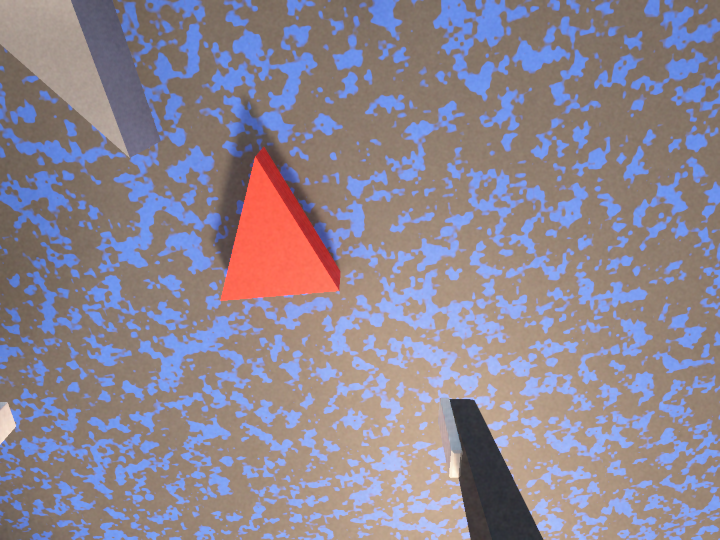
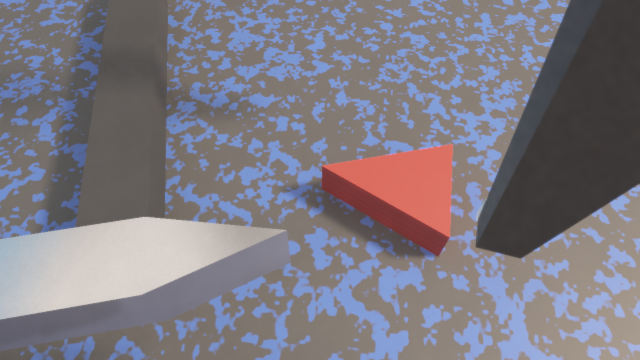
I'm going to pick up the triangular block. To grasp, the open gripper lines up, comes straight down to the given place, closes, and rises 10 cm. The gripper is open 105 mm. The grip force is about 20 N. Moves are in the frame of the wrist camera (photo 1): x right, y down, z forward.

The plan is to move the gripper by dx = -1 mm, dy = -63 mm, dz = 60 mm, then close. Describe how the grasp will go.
It's held firmly, and lifts cleanly.

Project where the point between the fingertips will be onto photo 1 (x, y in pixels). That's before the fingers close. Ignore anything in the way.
(265, 192)

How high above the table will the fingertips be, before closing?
7 mm

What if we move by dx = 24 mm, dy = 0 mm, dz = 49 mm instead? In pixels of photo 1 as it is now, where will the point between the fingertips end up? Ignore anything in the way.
(332, 372)

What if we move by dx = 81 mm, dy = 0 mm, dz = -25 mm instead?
(603, 445)

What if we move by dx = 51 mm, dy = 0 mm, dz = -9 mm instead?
(437, 422)

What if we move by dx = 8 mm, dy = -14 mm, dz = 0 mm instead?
(259, 356)
